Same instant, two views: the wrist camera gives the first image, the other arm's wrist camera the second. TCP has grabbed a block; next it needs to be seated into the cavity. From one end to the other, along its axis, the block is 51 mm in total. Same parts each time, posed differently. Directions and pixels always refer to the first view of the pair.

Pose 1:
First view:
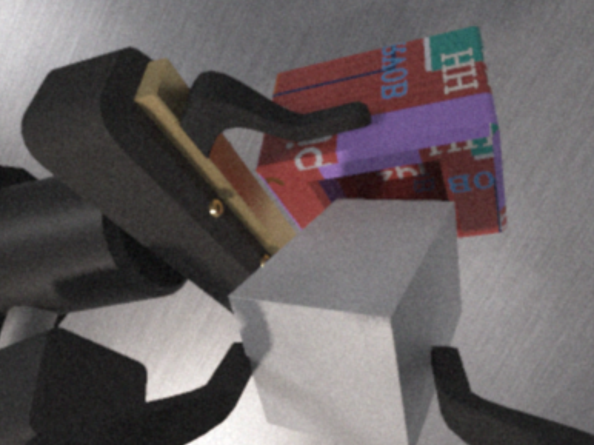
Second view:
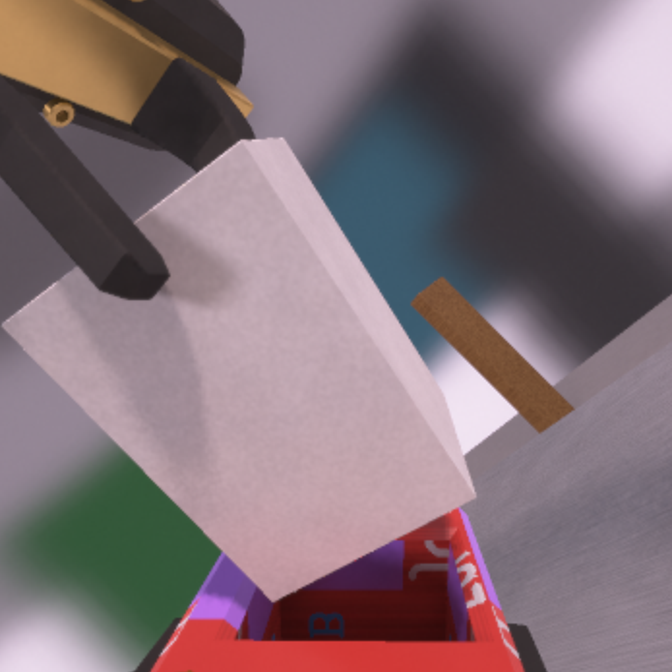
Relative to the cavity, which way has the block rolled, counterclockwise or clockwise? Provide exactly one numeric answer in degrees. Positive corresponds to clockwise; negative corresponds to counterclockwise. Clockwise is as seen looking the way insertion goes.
2
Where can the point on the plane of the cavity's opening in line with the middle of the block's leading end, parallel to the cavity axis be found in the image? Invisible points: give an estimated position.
[398, 212]
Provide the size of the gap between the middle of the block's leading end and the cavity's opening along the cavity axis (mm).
15.1

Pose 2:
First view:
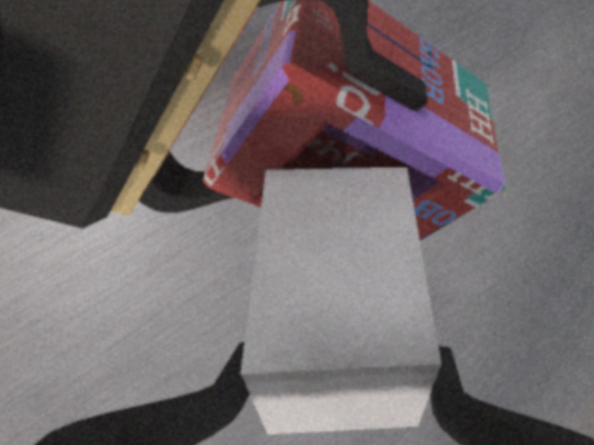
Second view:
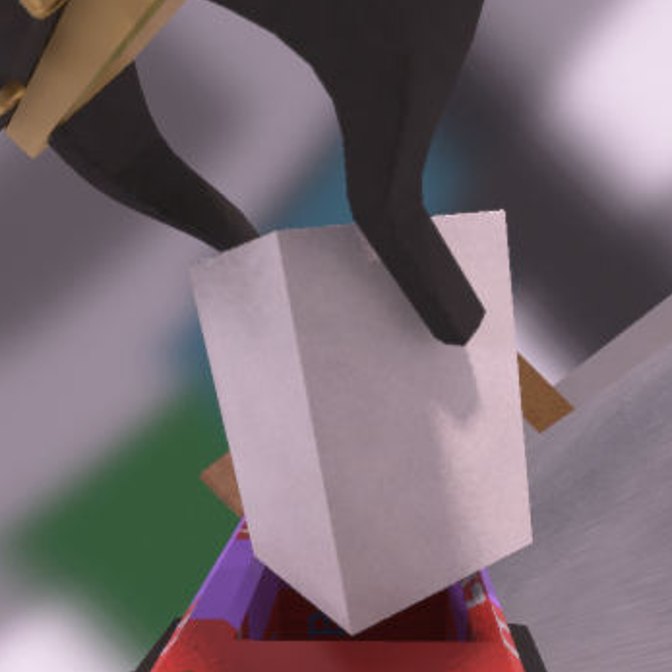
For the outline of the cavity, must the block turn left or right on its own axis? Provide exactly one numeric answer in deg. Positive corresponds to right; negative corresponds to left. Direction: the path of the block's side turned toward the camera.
34
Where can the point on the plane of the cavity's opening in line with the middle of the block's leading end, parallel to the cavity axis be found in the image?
[338, 202]
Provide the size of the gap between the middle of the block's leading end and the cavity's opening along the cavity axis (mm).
4.3

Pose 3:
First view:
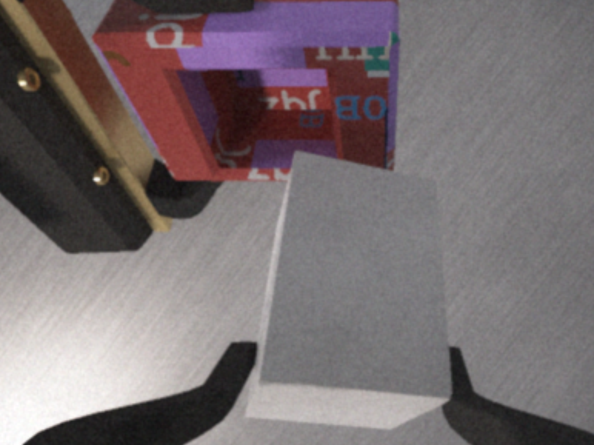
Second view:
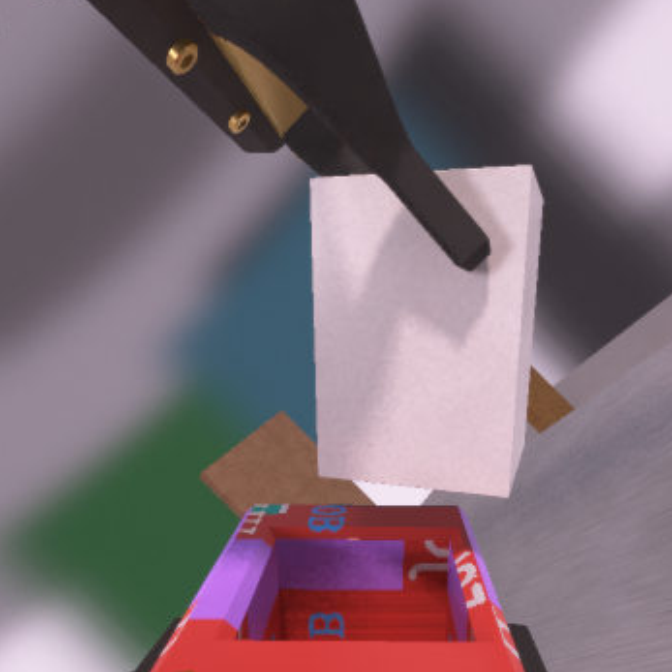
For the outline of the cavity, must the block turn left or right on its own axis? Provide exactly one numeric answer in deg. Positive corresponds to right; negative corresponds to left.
-18
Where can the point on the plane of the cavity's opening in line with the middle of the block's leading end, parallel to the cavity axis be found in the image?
[352, 165]
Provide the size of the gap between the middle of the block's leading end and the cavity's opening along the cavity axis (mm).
14.0

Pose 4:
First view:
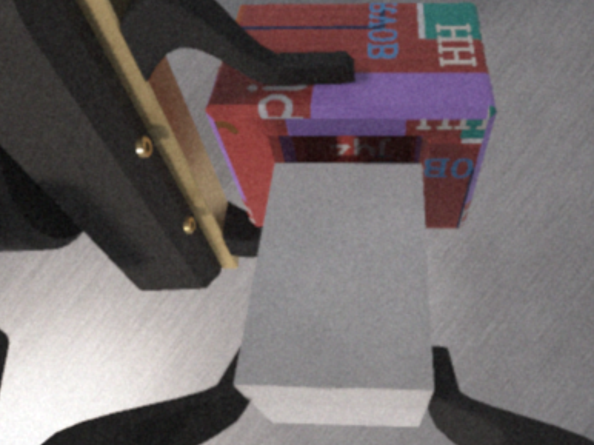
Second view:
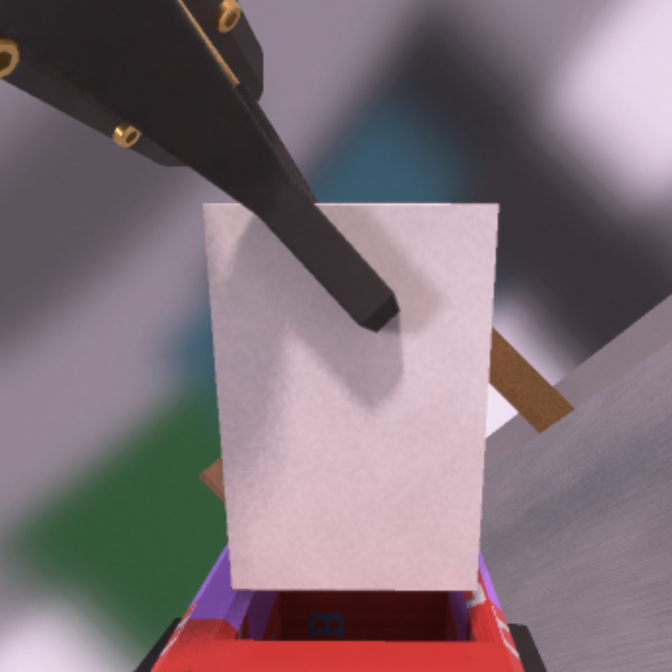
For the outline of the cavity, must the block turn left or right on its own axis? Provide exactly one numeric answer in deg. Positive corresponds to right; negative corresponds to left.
0
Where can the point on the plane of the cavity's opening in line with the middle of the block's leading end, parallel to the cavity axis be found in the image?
[352, 186]
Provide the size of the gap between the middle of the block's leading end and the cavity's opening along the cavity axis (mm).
6.6

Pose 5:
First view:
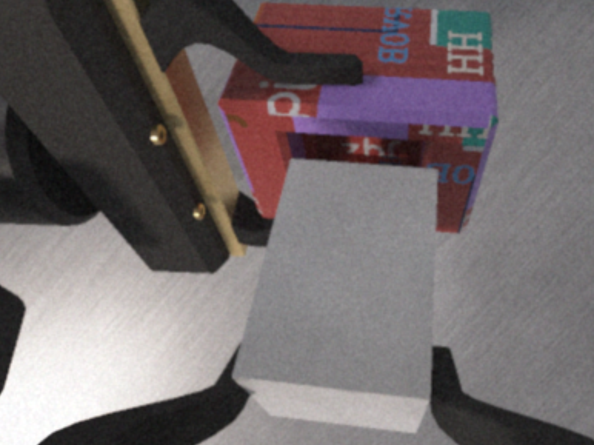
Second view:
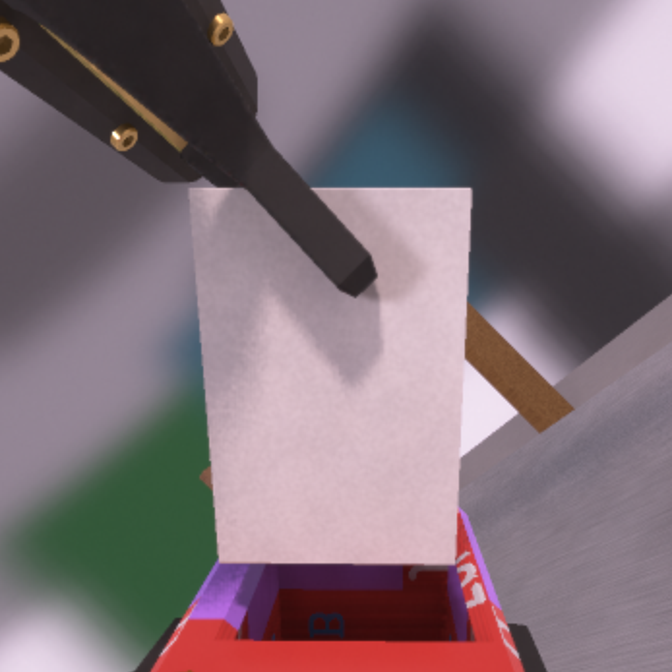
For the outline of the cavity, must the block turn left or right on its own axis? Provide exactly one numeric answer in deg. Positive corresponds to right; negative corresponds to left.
0
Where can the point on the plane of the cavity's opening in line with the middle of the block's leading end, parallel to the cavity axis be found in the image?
[368, 179]
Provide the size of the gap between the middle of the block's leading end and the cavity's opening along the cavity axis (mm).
8.8
